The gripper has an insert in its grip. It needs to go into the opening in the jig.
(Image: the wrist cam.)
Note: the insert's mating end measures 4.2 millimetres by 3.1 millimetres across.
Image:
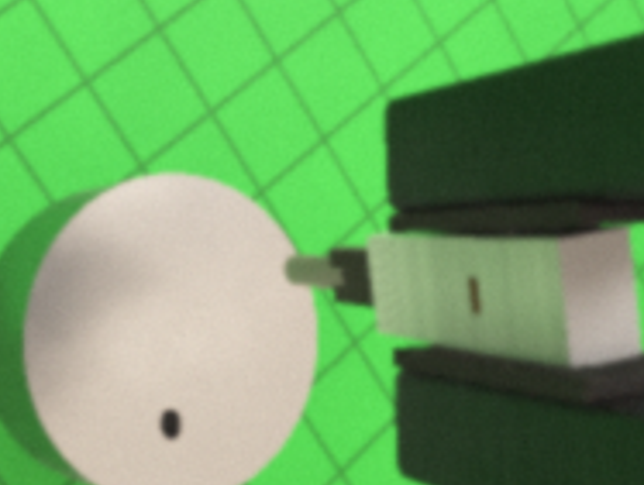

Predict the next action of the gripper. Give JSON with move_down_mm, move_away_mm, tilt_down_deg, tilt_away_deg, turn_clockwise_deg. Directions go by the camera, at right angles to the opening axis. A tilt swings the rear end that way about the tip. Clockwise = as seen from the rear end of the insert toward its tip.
{"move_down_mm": 23.1, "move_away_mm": -3.7, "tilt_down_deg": -5, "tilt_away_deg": 9, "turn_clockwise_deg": 2}
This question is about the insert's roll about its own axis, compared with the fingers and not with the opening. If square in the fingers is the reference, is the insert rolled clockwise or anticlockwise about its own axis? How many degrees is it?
Hard to tell from this view: somewhere between 22° clockwise and 12° anticlockwise. A closer look or another angle would help.
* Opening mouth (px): (170, 424)
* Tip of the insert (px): (291, 269)
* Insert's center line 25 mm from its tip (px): (390, 278)
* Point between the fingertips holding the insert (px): (456, 286)
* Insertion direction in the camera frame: [-0.41, 0.01, 0.91]
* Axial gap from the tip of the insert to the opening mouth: 22.5 mm
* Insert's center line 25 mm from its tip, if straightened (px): (421, 263)
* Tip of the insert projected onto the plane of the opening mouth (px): (204, 272)
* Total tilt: 10°
